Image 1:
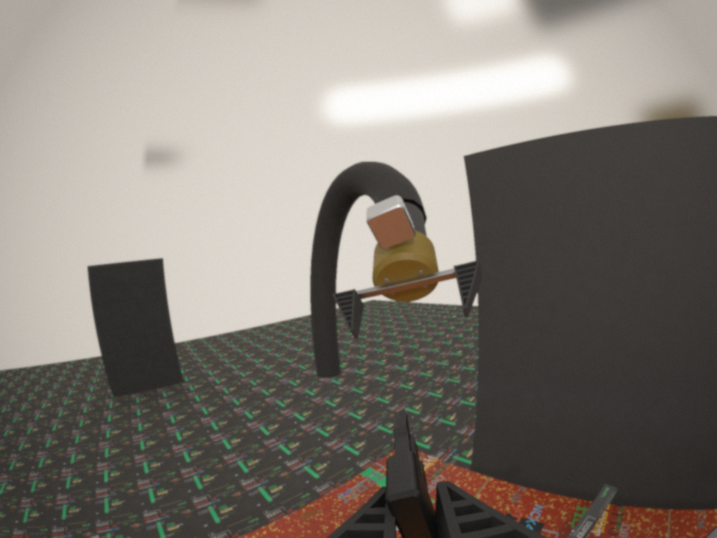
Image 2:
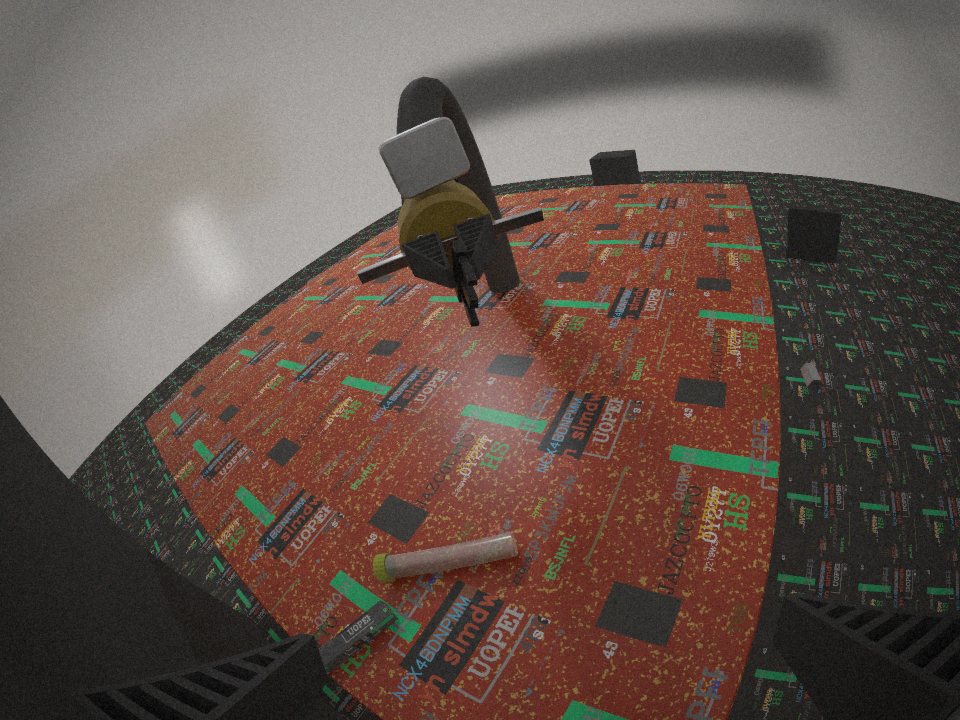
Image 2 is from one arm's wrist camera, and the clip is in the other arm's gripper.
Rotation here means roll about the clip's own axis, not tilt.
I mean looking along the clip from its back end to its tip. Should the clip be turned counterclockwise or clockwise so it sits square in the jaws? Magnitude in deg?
clockwise, 14 degrees
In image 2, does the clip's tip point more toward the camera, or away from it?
toward
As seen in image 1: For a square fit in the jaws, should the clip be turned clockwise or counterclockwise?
clockwise
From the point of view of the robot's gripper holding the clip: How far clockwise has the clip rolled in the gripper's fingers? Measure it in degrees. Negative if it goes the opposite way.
-14
